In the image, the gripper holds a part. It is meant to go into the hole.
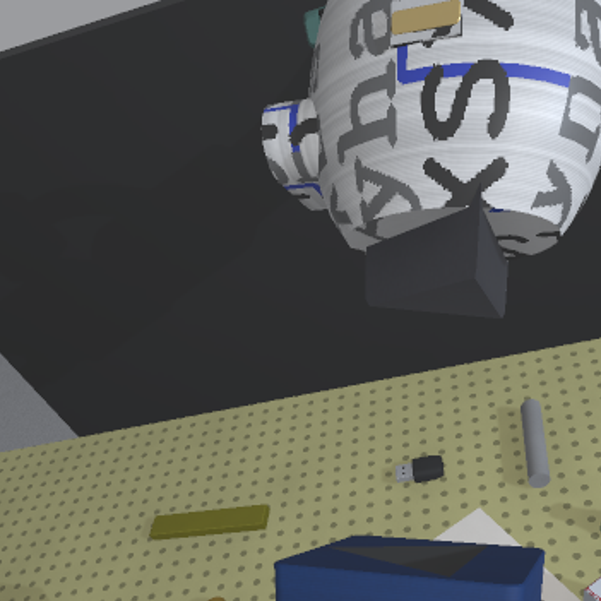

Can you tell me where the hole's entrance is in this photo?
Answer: [421, 554]
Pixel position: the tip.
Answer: [448, 302]
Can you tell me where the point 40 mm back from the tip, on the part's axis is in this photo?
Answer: [458, 63]
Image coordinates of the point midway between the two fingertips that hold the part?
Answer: [457, 3]
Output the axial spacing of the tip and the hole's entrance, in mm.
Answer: 51 mm
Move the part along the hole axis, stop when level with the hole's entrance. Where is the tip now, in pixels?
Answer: [439, 549]
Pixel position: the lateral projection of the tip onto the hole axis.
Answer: [429, 293]
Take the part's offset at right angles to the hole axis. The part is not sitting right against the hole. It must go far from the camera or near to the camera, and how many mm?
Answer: Near to the camera, by 7 mm.
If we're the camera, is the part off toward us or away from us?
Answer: away from us
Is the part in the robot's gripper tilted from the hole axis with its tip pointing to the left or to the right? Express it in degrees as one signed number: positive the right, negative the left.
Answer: 0
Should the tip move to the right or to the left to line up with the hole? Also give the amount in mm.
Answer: left, 4 mm
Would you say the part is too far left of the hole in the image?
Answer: No
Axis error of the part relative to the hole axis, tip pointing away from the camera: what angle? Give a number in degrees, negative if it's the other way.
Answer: -1
